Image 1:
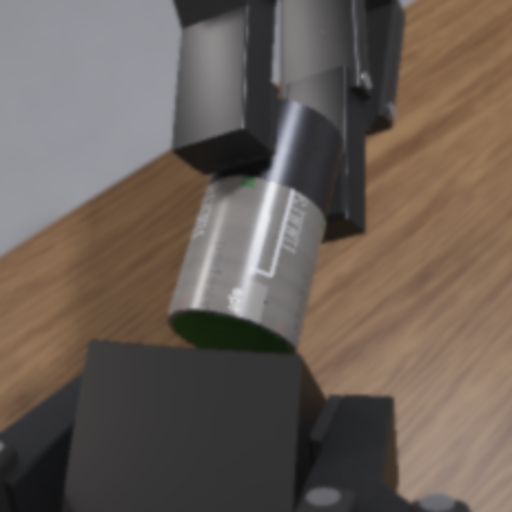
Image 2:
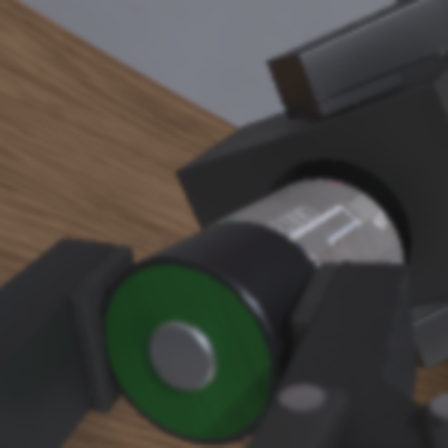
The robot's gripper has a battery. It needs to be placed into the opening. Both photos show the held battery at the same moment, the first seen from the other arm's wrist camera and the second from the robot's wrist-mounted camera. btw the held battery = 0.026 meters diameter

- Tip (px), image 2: (327, 255)
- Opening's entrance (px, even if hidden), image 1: (231, 398)
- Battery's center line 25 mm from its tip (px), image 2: (265, 299)
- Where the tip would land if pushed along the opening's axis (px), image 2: (346, 233)
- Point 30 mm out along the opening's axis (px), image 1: (247, 257)
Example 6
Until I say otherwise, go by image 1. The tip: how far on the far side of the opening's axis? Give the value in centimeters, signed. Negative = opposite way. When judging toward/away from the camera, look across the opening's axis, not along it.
-0.17
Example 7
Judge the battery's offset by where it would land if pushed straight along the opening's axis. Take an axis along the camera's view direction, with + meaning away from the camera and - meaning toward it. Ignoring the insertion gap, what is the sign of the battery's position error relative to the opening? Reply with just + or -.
-
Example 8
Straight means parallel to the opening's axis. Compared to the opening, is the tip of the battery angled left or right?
Left.
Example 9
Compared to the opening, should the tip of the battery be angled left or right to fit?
Right.
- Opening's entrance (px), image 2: (334, 233)
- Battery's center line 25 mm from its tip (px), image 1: (259, 230)
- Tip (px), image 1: (231, 340)
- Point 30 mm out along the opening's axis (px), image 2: (279, 298)
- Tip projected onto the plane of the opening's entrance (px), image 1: (225, 395)
